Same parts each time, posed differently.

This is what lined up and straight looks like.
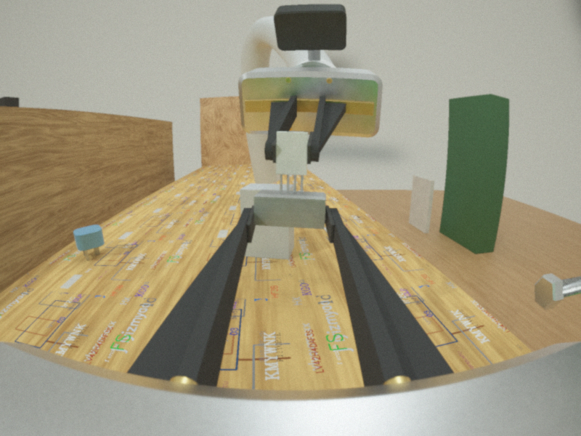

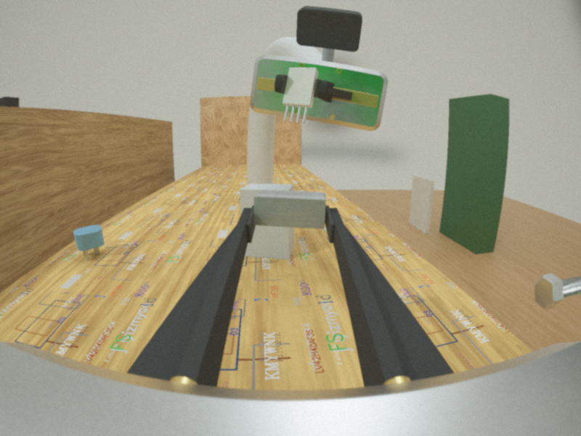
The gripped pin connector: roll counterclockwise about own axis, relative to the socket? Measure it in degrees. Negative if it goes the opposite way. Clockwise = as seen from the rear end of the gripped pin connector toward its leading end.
-15.0
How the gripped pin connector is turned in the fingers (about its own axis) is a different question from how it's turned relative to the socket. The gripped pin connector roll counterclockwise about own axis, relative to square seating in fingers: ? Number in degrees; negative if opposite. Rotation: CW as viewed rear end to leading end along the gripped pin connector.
-14.9
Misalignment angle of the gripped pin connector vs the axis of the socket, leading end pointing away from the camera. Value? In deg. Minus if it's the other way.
-9.2
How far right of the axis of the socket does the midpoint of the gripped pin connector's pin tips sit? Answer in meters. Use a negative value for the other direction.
+0.0007
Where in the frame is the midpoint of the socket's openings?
(291,192)
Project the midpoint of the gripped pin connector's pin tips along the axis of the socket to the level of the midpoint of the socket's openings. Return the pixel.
(292,189)

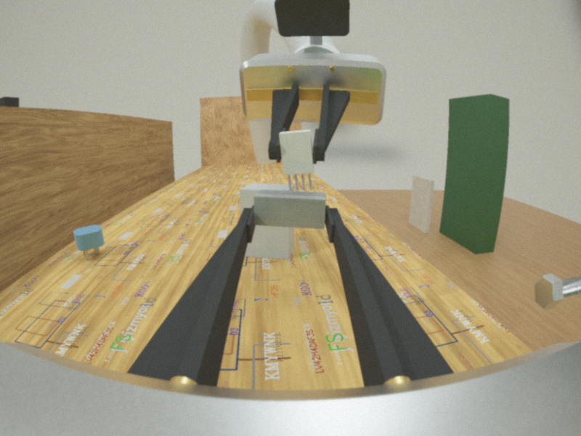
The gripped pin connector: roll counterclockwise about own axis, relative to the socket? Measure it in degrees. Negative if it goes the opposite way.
0.0
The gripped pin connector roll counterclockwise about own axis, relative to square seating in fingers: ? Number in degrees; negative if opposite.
+0.4
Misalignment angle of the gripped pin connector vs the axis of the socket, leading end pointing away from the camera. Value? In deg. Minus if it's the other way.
+7.2
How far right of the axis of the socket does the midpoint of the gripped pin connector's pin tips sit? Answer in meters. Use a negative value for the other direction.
+0.0047
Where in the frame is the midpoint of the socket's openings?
(291,192)
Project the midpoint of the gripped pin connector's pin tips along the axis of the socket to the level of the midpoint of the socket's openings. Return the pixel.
(300,191)

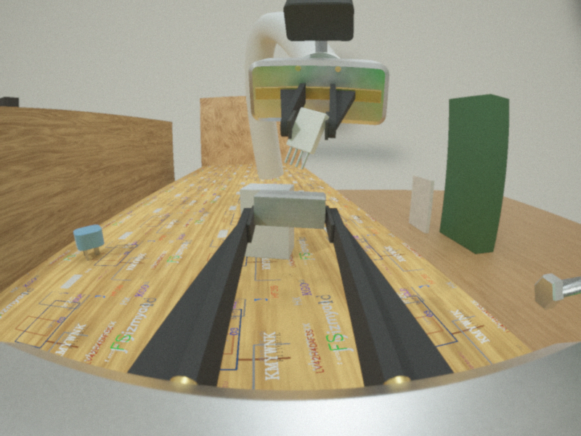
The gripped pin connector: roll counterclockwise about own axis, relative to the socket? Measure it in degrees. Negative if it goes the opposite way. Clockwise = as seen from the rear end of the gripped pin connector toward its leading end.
-25.1
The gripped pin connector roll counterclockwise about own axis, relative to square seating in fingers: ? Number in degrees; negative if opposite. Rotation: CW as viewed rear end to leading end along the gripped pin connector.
-23.6
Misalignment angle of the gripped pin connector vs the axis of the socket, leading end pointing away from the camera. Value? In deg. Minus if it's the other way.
-6.3
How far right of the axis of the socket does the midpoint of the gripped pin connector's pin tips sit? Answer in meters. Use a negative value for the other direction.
+0.0008
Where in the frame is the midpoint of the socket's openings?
(291,192)
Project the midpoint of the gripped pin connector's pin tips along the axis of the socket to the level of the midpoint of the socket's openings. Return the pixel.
(292,190)

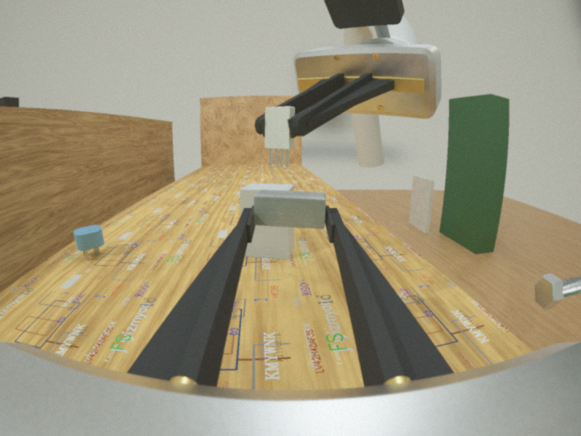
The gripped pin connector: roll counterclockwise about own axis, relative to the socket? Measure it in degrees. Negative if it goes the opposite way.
-26.2
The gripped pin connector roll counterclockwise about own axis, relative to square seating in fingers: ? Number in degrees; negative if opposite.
-0.1
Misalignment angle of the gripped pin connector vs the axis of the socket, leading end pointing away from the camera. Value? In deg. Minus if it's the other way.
0.0
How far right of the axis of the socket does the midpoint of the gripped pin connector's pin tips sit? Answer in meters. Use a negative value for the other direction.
-0.0066
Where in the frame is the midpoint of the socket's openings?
(291,192)
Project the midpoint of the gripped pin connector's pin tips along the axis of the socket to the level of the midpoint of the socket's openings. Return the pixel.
(278,190)

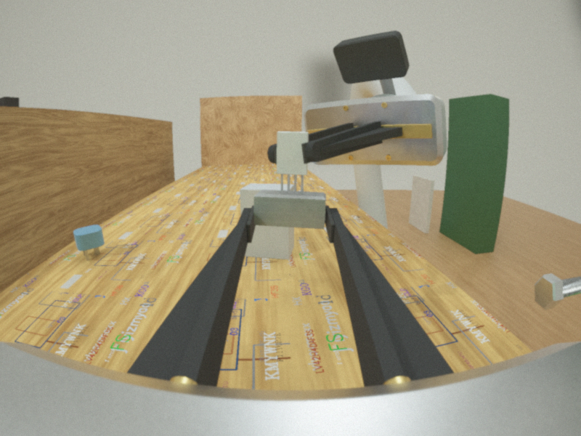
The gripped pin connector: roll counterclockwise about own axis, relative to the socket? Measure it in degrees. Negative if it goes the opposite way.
-2.0
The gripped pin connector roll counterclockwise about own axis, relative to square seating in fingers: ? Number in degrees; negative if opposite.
+24.5
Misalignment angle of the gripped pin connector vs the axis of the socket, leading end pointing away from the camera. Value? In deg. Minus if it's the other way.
+2.5
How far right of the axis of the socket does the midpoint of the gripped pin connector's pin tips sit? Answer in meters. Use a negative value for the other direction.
+0.0003
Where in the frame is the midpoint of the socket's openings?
(291,192)
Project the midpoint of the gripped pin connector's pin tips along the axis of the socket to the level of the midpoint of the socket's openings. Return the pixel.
(291,191)

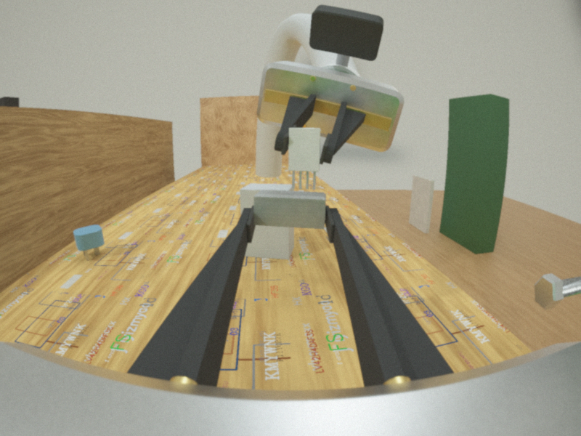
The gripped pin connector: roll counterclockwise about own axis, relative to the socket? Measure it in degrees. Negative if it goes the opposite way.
-0.5
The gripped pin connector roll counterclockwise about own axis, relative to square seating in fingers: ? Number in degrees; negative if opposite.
+0.7
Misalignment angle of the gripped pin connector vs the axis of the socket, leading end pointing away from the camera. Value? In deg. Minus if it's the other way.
-2.4
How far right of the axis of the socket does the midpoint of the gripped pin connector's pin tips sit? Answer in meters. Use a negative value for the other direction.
+0.0062
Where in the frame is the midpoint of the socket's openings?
(291,192)
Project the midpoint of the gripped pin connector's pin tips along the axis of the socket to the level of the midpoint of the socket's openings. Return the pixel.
(303,193)

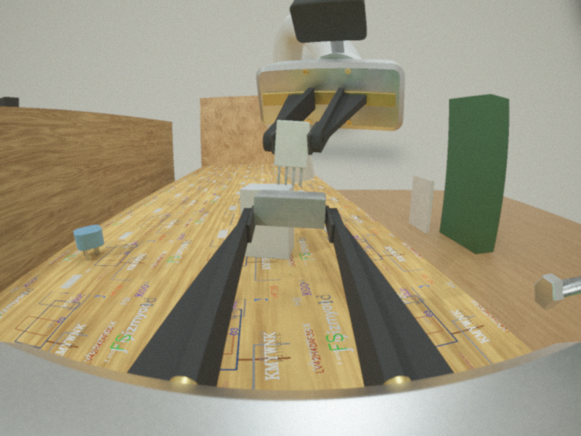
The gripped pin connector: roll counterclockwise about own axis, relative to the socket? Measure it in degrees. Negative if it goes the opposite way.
+2.3
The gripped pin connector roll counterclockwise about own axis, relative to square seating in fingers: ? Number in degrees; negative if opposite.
+10.7
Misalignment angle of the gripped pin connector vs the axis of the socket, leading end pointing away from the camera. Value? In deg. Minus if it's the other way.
-1.0
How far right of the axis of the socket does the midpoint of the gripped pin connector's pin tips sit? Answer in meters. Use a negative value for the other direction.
-0.0011
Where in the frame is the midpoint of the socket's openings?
(291,192)
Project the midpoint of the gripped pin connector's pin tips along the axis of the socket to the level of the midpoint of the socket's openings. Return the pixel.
(289,195)
